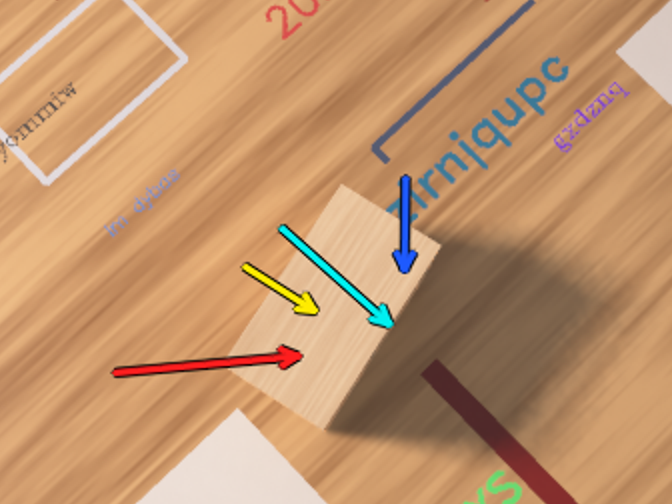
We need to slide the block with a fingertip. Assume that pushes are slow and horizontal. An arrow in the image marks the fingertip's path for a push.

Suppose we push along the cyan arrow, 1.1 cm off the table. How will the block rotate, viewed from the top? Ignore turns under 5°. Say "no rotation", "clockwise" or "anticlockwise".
clockwise
